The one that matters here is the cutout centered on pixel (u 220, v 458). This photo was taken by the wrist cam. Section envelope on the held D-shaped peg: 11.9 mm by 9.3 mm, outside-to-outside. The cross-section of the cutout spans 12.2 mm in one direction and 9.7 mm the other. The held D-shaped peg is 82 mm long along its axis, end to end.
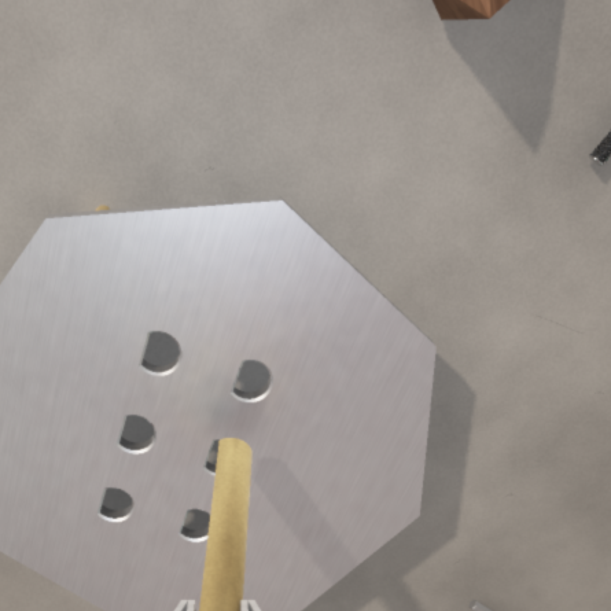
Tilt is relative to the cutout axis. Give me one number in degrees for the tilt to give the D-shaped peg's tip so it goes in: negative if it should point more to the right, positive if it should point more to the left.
+5°
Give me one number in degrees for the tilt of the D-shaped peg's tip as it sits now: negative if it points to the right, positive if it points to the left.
-5°
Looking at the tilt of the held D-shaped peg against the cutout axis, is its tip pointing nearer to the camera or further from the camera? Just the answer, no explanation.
nearer
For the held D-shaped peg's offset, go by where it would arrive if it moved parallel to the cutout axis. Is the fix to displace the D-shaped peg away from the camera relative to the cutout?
Yes
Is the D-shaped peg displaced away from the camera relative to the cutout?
No
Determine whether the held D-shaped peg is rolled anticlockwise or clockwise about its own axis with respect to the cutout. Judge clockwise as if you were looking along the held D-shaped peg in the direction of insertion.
anticlockwise
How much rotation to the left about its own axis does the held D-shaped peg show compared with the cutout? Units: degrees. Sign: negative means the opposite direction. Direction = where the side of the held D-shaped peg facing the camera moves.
19
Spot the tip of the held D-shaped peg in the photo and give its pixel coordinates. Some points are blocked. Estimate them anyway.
(231, 453)
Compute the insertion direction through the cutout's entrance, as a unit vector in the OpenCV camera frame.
[-0.02, -0.52, 0.85]
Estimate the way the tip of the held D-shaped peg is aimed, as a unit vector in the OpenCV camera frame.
[0.06, -0.69, 0.73]
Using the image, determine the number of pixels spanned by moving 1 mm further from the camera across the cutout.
2.8
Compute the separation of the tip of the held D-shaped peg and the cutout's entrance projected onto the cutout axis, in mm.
12.1
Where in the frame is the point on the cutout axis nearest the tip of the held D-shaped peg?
(220, 479)
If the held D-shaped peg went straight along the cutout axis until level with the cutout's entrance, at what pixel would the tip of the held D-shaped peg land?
(230, 432)
